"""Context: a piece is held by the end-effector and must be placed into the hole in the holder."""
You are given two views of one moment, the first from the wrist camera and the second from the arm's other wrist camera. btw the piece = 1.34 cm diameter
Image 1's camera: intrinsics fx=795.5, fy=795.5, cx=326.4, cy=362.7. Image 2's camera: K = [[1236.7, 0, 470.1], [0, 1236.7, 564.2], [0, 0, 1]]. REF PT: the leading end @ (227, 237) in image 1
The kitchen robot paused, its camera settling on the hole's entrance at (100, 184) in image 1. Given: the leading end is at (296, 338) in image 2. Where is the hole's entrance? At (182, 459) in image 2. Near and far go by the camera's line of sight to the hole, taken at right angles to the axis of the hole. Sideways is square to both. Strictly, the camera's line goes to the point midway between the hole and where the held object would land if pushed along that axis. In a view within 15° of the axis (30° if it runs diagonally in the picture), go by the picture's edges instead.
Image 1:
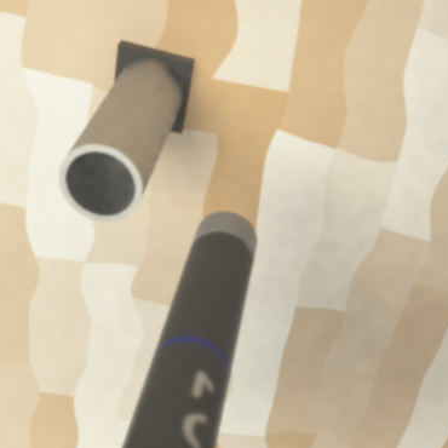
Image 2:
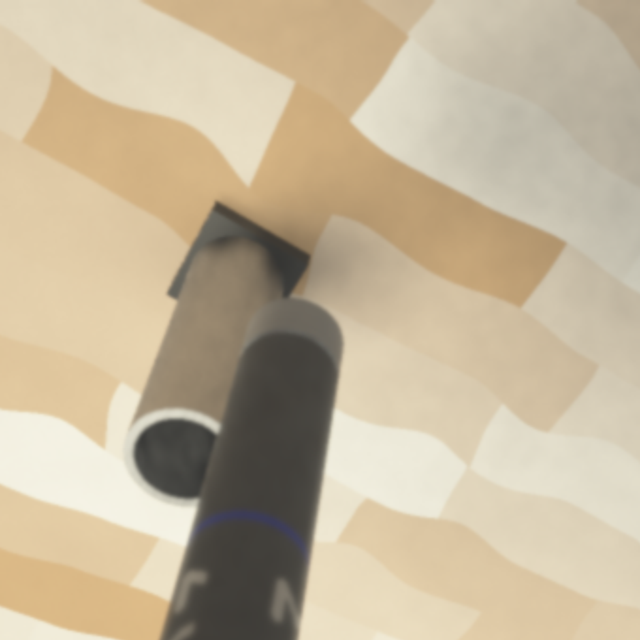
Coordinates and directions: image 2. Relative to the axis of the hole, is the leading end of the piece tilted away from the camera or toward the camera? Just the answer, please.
toward

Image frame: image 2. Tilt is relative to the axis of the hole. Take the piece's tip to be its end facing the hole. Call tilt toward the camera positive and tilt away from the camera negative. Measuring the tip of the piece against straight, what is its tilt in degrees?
+1.8°

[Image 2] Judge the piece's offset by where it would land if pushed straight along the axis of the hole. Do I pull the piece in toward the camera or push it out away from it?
Push it out away from the camera, 26.3 mm.

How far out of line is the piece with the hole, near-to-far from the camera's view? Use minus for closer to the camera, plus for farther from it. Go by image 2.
-26.3 mm

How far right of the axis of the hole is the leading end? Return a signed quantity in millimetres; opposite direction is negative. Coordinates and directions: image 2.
11.3

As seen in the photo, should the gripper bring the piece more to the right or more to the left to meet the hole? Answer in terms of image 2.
It should bring it more to the left.

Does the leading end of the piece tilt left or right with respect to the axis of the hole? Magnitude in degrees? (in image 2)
0.4 deg right
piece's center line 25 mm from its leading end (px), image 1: (210, 296)
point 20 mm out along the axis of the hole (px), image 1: (77, 227)
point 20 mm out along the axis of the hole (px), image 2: (158, 539)
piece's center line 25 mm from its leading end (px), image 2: (274, 439)
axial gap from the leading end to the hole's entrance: 2.2 mm
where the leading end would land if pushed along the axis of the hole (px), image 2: (297, 330)
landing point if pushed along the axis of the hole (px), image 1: (228, 232)

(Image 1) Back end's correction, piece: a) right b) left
a

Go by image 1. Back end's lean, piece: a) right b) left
b
